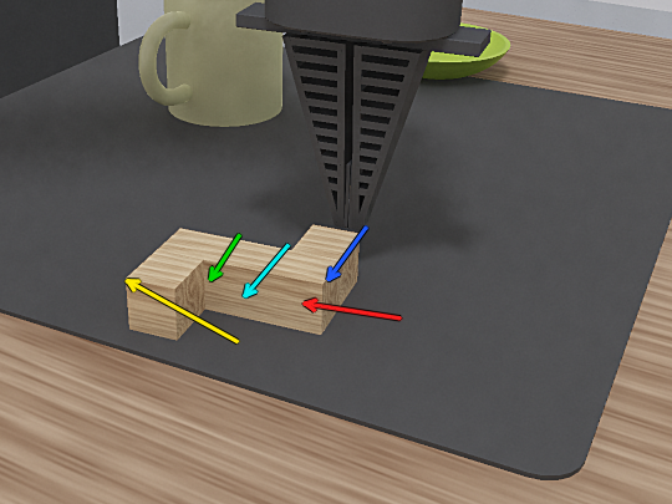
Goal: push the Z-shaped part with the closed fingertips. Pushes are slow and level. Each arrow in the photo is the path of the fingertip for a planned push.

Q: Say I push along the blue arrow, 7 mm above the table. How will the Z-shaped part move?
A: It slides, and turns clockwise by about 15° (seen from above).

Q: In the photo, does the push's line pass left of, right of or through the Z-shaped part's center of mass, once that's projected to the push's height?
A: Right of it

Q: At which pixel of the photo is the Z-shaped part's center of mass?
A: (248, 279)

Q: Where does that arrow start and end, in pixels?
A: From (366, 227) to (328, 279)
